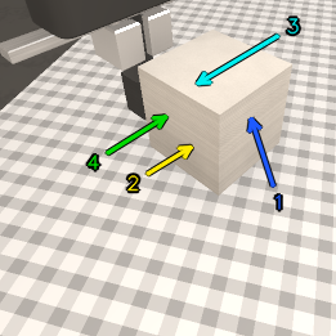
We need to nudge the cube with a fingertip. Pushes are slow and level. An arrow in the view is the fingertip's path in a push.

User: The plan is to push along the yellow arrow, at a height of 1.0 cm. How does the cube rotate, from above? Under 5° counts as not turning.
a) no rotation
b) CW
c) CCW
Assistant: a

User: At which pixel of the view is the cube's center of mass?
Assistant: [215, 108]

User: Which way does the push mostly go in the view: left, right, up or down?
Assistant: right
